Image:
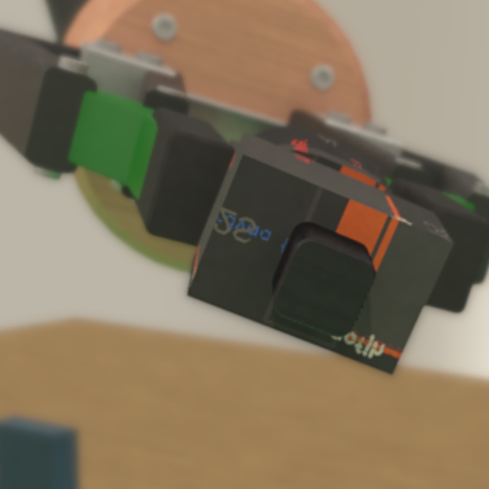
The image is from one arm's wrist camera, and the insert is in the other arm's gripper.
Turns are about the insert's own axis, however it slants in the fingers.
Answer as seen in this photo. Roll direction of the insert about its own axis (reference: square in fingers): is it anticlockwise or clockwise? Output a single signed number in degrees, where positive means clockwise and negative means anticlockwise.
+5.5

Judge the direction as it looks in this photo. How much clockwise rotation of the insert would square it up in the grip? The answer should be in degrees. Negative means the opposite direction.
-5.5
